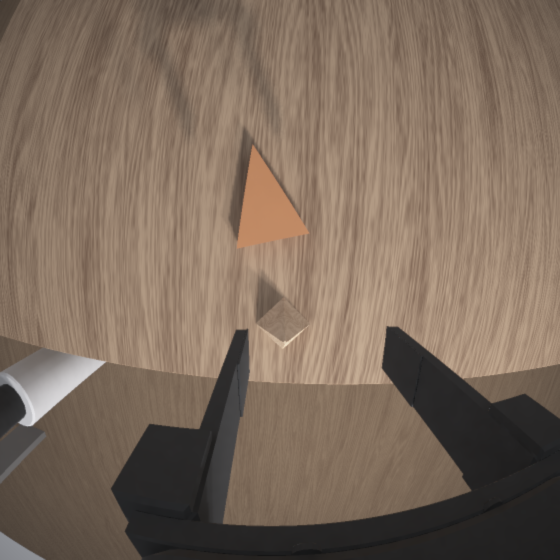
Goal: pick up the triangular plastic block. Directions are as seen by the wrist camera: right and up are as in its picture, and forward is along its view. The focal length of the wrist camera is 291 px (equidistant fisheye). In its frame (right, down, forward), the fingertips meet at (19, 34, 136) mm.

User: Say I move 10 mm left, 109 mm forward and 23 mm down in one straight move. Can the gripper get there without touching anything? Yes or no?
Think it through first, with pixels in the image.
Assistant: Path of the gripper's tip: (318, 350) to (290, 346)
Height above the table: 135 mm to 30 mm
Nothing is in the way.
Answer: Yes
